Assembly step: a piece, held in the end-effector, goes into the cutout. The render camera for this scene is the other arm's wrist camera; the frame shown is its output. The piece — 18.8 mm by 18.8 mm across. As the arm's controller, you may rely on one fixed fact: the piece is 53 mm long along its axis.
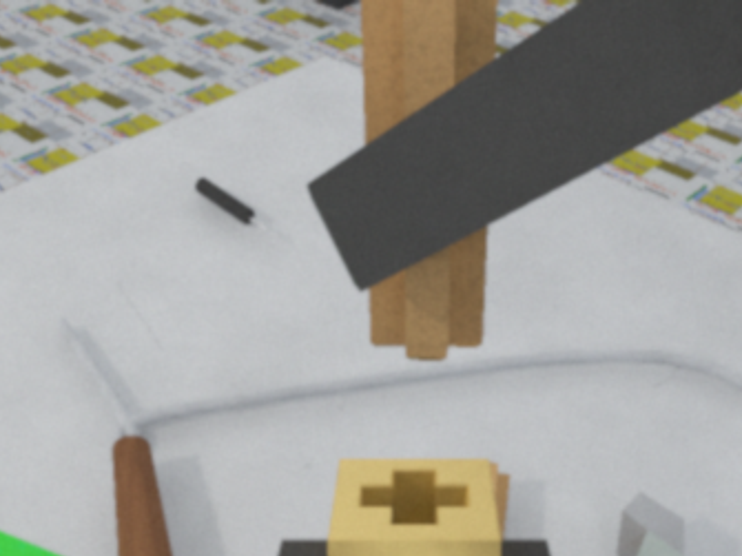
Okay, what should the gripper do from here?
Shift the piece 2.1 mm left and 1.1 mm toward the camera. Then push it straight in.
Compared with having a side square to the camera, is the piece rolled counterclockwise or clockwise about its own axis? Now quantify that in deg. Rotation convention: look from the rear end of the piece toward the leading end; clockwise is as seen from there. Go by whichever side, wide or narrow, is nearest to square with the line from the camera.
0 degrees
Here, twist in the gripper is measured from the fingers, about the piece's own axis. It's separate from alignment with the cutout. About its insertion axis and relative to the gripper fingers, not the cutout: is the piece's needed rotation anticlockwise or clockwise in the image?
clockwise
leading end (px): [426, 341]
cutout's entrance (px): [414, 495]
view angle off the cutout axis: 60 degrees
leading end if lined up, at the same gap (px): [414, 344]
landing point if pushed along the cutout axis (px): [425, 492]
